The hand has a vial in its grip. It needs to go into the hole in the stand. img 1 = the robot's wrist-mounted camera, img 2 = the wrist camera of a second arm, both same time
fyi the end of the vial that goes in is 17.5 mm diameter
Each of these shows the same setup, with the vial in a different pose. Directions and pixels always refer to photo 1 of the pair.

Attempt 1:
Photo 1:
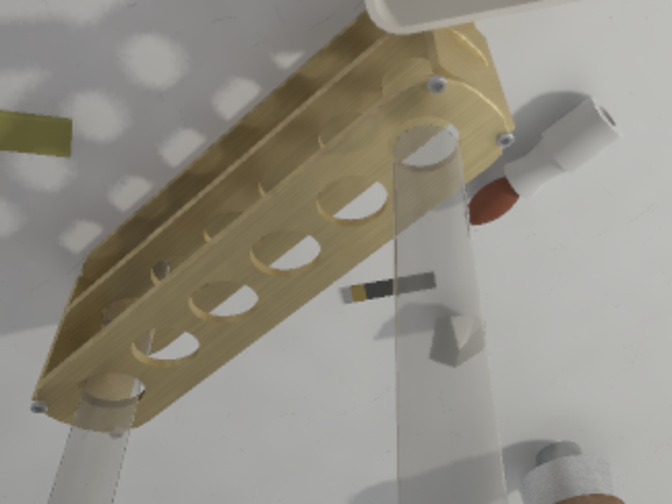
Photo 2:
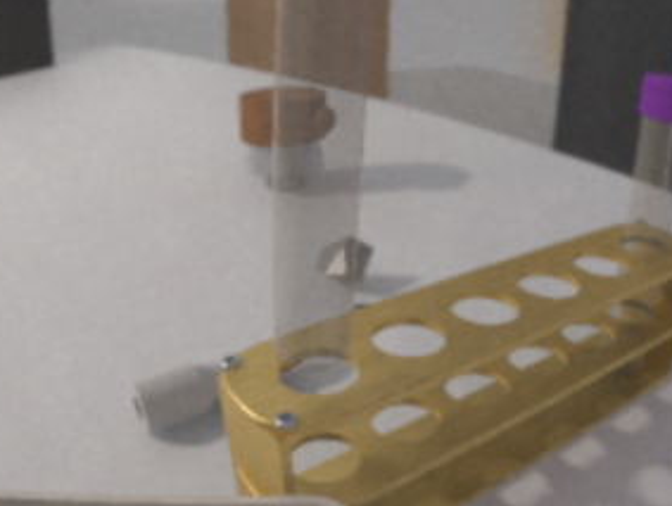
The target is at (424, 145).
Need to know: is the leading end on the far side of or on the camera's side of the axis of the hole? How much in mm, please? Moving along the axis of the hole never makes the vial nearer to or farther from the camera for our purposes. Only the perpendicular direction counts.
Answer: 9 mm to the camera's side

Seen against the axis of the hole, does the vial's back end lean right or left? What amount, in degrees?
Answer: 3 deg left
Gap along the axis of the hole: 11 mm

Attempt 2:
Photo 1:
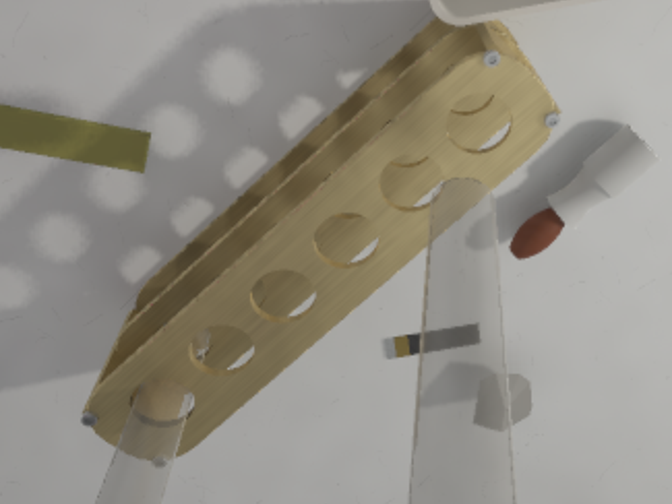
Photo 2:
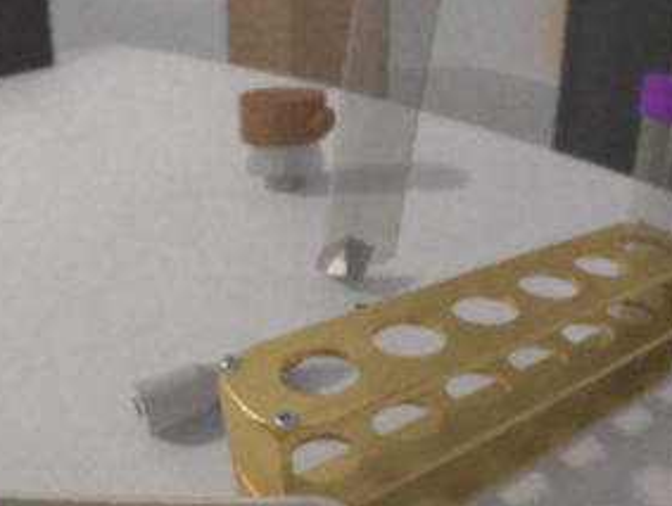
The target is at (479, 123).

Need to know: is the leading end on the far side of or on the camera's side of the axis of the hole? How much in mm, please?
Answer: 7 mm to the far side

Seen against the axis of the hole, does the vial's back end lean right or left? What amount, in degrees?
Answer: 8 deg left
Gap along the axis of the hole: 28 mm

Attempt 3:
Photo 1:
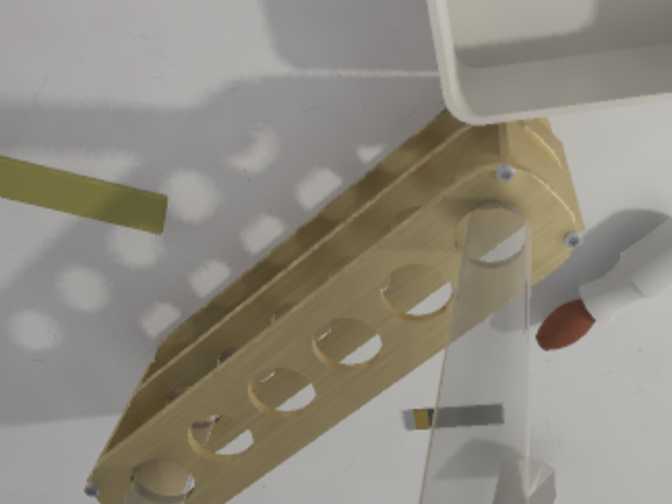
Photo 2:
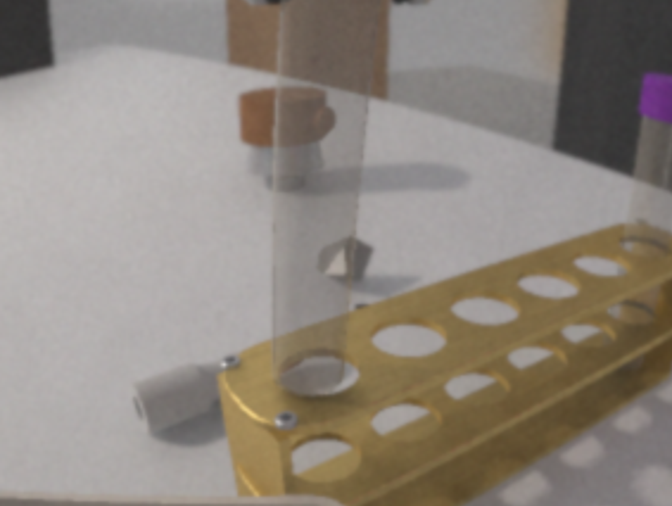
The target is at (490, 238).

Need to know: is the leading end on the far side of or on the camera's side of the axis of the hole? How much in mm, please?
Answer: 4 mm to the camera's side

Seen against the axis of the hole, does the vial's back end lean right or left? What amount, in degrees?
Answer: 5 deg left
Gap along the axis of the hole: 1 mm

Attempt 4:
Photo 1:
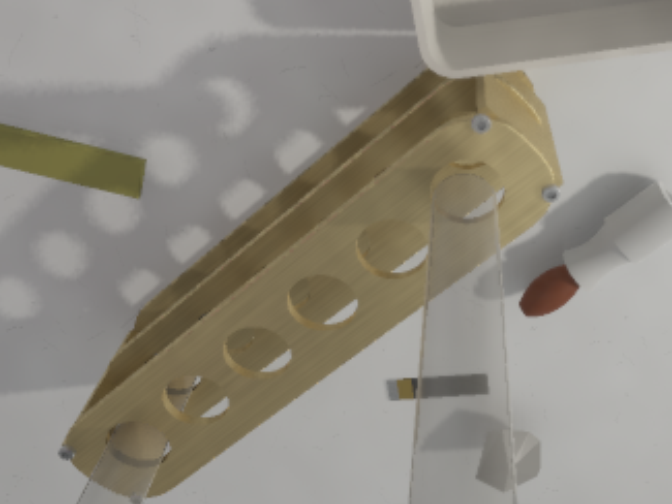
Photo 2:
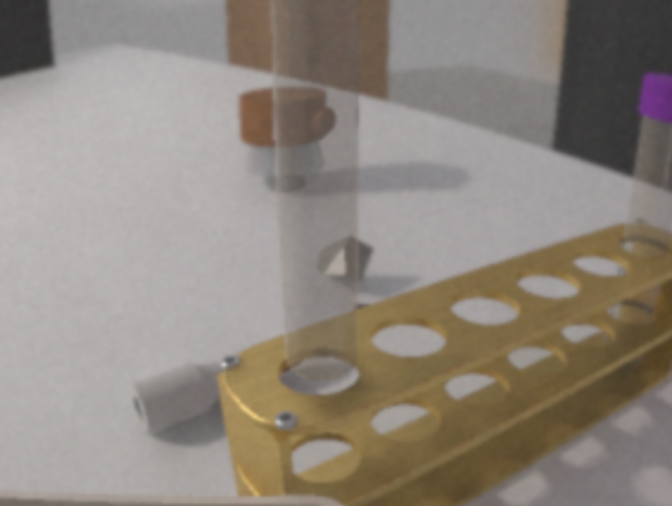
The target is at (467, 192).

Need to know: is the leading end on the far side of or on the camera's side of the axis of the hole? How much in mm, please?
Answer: 1 mm to the far side

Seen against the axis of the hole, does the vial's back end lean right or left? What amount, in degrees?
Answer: 0 deg
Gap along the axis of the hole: 2 mm
